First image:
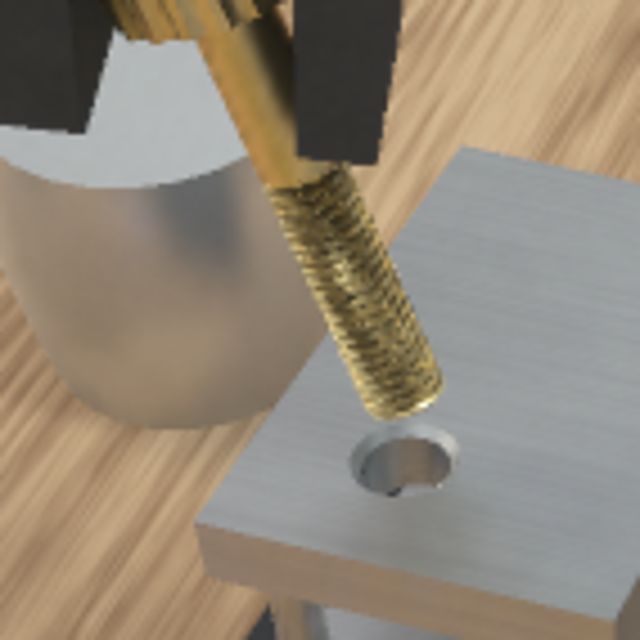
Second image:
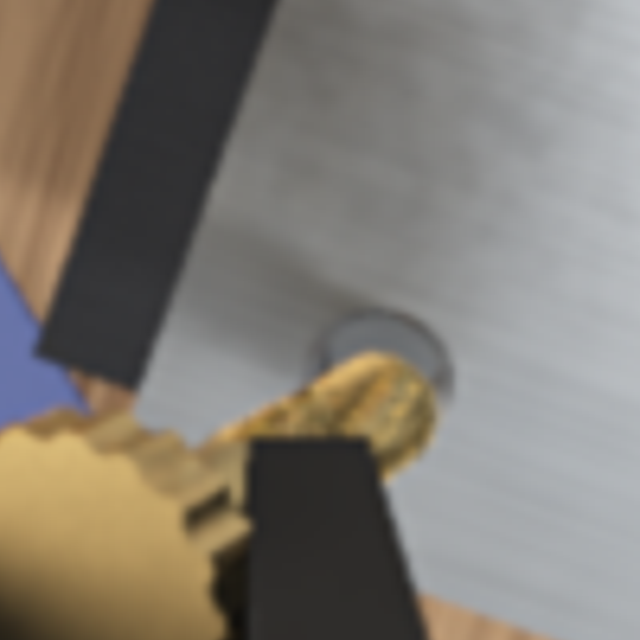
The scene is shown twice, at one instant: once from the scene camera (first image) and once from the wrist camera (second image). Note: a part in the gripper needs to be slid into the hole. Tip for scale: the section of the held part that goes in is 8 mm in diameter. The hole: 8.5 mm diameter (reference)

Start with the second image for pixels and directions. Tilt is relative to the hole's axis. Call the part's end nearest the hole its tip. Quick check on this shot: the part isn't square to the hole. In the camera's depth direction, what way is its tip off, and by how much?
Away from the camera, 6°
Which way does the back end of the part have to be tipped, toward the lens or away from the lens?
Away from the lens
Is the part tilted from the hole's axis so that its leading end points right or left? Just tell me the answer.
Right
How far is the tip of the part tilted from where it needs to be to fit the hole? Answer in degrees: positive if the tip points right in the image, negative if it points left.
+17°
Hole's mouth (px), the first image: [405, 459]
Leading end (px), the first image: [406, 397]
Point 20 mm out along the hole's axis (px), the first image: [380, 303]
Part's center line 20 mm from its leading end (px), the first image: [327, 221]
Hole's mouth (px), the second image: [378, 380]
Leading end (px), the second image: [383, 411]
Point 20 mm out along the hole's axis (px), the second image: [352, 499]
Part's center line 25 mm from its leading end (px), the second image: [238, 499]
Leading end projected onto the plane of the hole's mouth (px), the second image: [392, 370]
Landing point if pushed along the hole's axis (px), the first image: [415, 453]
